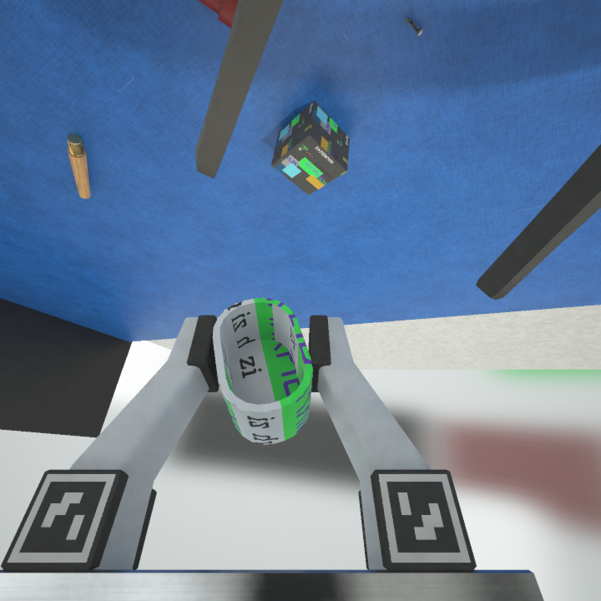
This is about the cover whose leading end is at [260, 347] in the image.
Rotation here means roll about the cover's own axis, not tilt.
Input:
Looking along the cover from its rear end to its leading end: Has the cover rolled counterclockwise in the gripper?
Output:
no

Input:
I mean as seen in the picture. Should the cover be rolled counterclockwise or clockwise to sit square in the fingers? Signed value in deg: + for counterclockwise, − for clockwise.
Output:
-16

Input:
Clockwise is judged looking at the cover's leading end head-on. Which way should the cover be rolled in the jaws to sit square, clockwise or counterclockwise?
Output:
clockwise

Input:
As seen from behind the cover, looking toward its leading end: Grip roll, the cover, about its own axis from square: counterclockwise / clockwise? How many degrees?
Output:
clockwise, 16 deg
